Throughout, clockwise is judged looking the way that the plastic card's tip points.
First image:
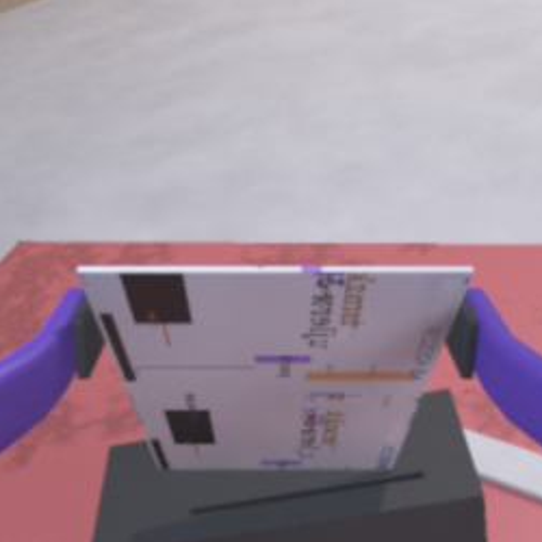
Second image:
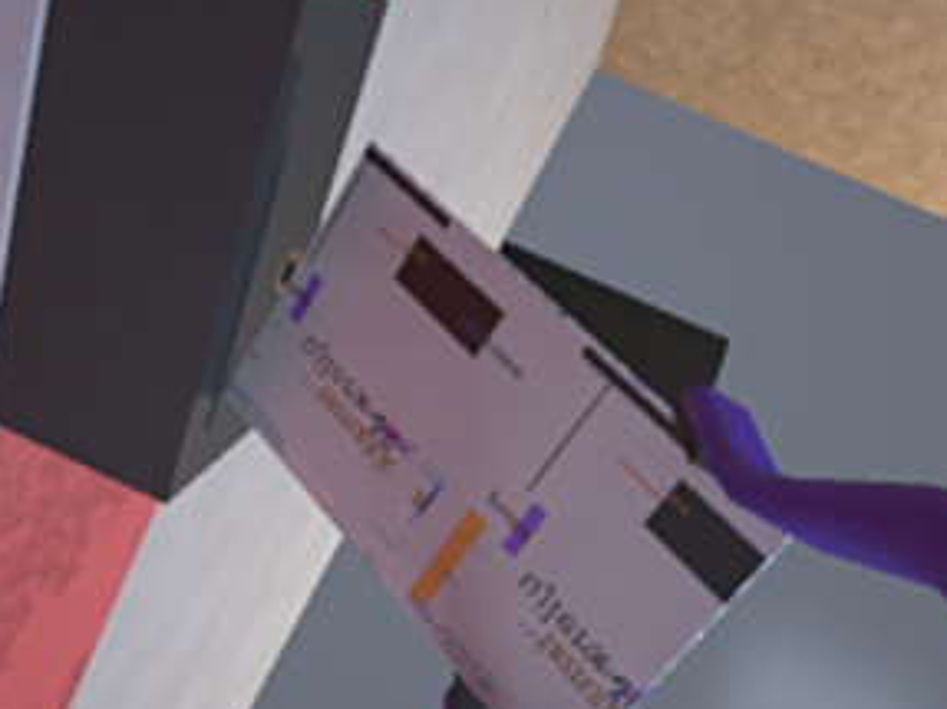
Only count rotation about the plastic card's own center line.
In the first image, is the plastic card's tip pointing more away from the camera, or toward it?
Away
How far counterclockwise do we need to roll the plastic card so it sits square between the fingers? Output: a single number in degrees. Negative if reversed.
0
